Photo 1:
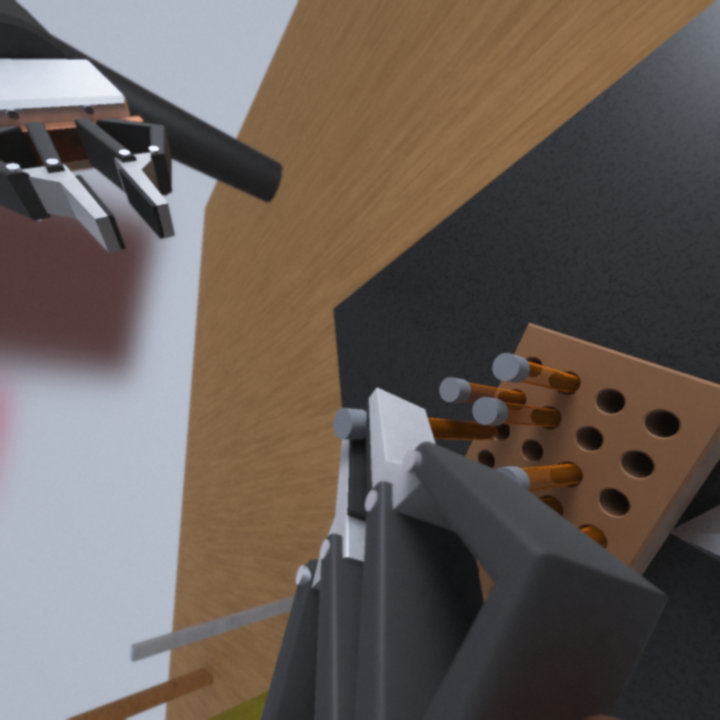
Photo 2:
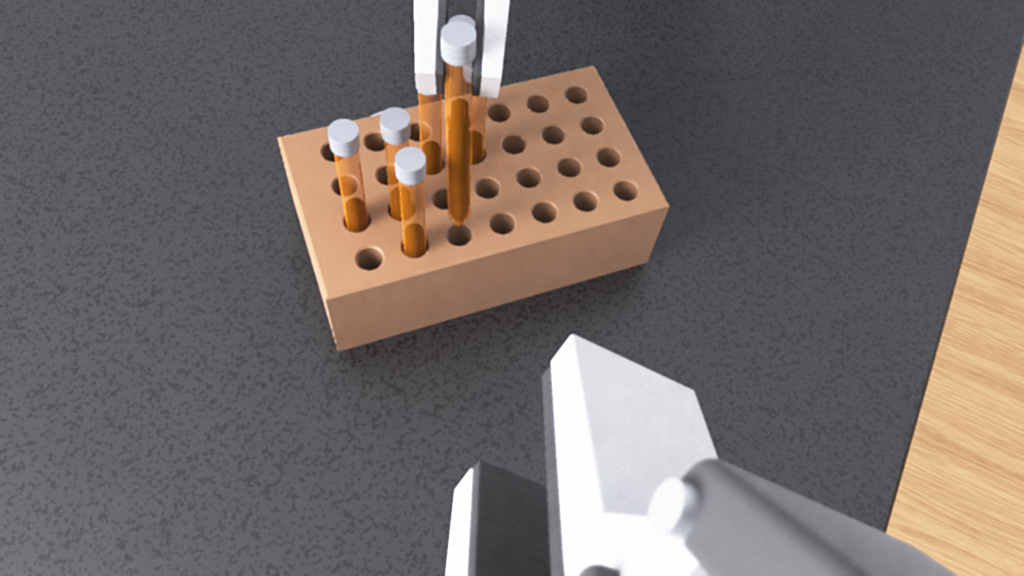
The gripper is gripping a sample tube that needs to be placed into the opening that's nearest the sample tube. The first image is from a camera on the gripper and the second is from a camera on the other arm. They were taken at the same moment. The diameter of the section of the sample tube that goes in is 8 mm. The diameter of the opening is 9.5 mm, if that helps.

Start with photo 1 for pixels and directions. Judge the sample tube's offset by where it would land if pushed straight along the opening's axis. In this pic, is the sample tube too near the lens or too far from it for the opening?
Too near
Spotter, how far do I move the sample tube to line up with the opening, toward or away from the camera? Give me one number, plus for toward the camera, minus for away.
-1 mm
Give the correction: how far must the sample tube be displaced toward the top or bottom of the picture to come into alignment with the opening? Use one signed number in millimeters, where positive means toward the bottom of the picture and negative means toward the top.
-1 mm
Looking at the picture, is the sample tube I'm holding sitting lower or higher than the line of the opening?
lower
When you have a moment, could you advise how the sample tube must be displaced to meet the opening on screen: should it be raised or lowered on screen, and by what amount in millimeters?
Raised, 1 mm
